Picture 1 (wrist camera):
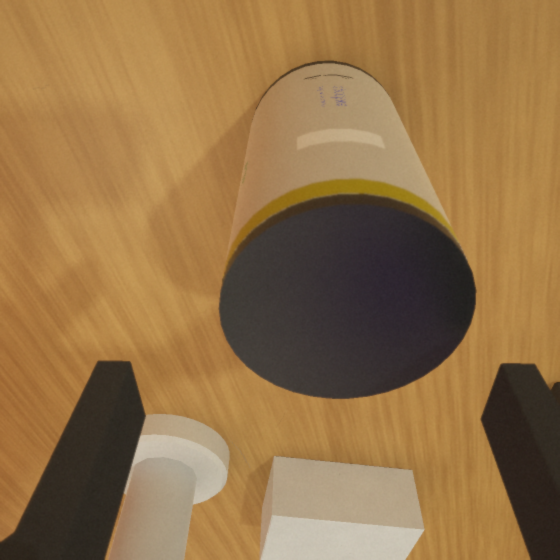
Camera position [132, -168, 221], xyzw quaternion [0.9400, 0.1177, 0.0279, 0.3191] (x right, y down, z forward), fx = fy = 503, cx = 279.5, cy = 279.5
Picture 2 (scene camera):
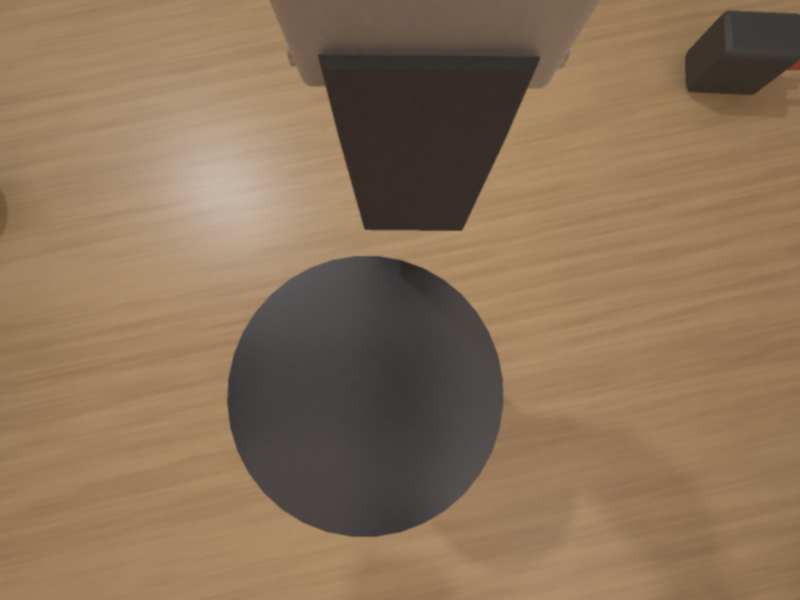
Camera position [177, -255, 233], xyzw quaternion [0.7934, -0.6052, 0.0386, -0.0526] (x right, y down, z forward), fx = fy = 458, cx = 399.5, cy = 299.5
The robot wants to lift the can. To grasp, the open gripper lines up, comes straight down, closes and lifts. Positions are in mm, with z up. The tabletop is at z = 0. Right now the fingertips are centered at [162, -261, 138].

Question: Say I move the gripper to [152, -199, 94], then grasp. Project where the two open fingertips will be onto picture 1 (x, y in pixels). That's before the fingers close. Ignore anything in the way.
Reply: [160, 81] and [520, 78]

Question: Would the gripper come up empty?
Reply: Yes

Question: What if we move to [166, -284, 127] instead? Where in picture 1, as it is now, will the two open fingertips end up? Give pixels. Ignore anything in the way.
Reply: [156, 414] and [452, 417]

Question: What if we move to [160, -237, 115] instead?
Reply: [162, 257] and [502, 258]

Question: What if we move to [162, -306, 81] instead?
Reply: [166, 348] and [388, 349]

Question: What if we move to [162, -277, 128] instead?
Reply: [143, 398] and [450, 400]

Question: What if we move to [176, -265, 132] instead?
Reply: [196, 389] and [524, 391]

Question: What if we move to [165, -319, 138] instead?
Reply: [136, 507] and [411, 510]
